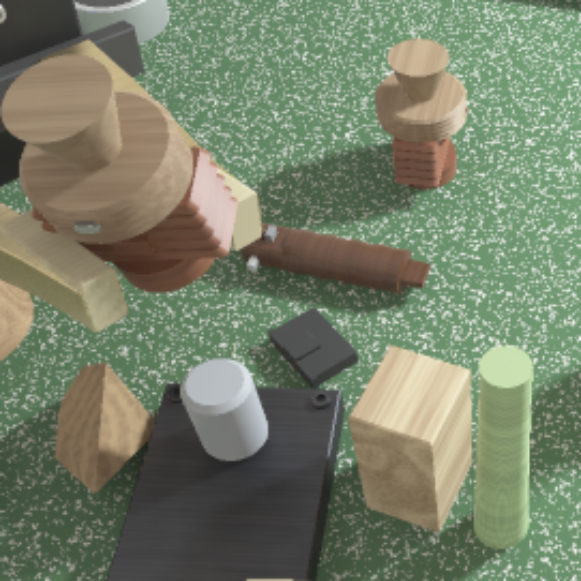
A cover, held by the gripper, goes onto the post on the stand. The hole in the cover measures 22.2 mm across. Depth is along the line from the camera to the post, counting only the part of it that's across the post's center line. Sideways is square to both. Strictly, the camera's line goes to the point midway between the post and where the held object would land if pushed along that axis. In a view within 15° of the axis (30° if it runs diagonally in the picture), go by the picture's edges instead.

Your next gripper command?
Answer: Swing the cover's rear end 10.8 degrees right and 5.9 degrees away from the camera, pivoting on its bottom. Shift the cover 1.7 mm left and 3.4 mm towards the camera. Then guide it straight on.
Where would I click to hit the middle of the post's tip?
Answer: [214, 382]
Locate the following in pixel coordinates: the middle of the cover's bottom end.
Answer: [169, 249]
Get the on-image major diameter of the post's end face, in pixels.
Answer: 60 px
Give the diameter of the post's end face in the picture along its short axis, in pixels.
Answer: 44 px
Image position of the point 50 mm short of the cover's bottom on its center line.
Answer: [62, 104]
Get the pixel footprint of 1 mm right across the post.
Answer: 3.5
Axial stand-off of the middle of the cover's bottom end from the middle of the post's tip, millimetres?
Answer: 50.0 mm
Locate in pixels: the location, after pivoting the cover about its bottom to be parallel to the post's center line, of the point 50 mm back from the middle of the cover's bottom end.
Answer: [101, 74]
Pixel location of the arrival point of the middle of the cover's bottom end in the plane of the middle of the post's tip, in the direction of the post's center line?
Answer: [217, 372]
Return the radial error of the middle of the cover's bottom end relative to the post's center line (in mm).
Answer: 3.8 mm
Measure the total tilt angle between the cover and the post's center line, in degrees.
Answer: 12.3 degrees
